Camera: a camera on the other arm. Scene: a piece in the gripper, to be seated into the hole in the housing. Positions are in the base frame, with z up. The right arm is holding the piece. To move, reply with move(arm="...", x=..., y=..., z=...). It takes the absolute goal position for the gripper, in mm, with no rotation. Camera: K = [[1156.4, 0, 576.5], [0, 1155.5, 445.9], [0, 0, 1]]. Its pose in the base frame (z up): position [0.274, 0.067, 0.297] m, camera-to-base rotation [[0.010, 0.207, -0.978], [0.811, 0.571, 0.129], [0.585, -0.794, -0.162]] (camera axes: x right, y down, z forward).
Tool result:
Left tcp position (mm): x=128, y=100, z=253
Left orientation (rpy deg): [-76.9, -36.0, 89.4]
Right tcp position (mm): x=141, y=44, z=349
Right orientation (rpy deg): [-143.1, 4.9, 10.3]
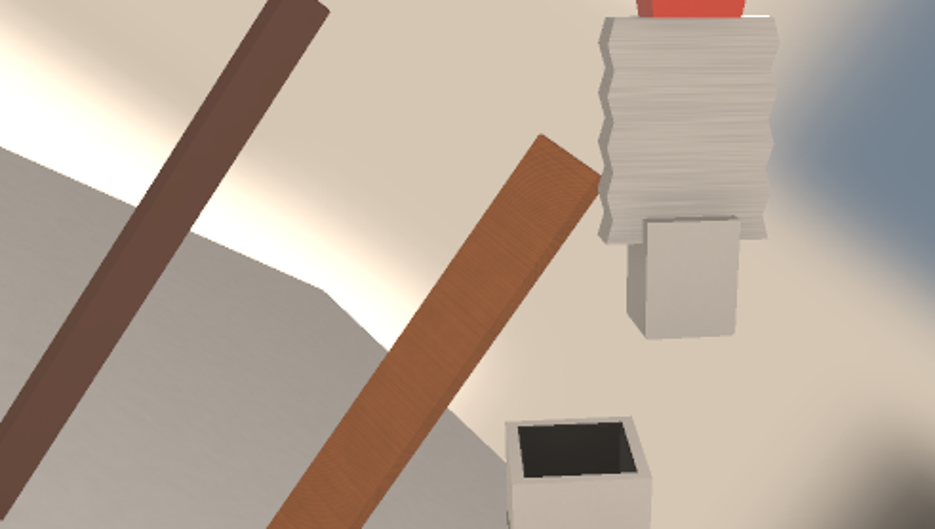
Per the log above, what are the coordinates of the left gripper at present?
x=128, y=100, z=253
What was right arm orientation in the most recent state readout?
[-143.1, 4.9, 10.3]
